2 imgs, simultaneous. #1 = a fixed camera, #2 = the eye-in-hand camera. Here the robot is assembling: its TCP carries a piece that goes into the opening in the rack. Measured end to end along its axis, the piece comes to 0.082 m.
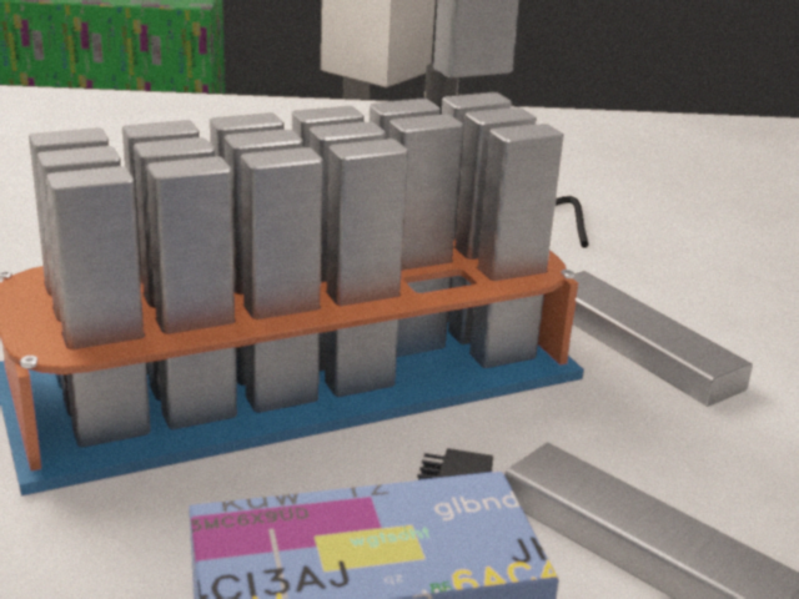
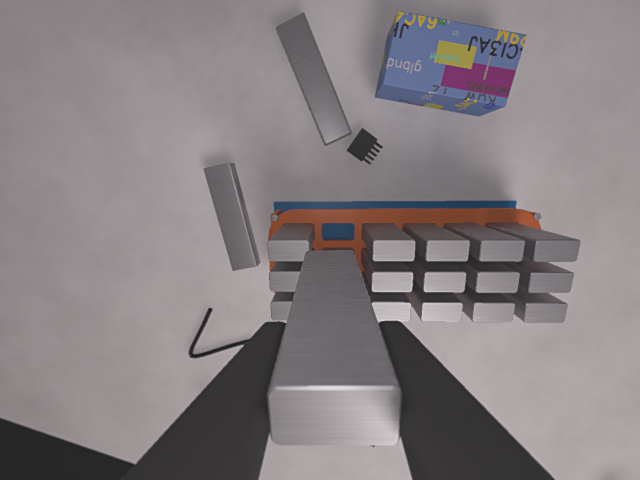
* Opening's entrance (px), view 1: [439, 280]
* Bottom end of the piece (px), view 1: [472, 70]
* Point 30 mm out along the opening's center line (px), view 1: [446, 194]
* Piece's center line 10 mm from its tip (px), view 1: [475, 36]
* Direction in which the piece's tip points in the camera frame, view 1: [-0.04, 0.89, 0.46]
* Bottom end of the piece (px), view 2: [329, 262]
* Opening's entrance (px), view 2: [338, 232]
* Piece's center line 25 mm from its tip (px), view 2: [330, 284]
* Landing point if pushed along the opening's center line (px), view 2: [329, 231]
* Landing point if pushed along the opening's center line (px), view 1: [455, 278]

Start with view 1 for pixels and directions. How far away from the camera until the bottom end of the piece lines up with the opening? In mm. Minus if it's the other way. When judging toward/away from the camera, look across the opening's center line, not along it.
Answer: -2

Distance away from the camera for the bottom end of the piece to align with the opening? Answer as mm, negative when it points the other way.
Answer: -2

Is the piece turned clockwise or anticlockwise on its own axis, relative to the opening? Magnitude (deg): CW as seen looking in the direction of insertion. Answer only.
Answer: 1° anticlockwise
